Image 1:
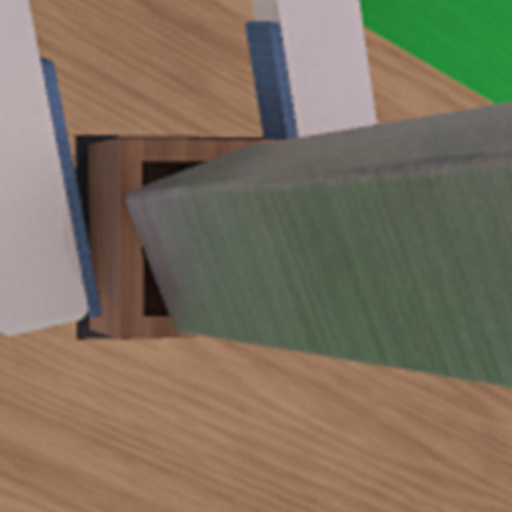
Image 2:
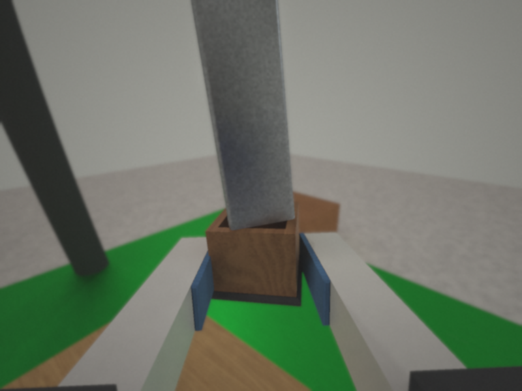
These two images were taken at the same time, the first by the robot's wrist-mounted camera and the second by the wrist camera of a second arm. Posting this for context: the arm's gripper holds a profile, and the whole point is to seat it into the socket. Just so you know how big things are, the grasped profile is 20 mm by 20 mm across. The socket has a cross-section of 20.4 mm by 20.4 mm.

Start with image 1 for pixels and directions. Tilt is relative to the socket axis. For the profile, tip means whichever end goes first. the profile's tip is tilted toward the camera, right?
yes

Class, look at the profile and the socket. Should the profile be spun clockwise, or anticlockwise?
clockwise

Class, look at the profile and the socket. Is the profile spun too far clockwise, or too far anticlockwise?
anticlockwise
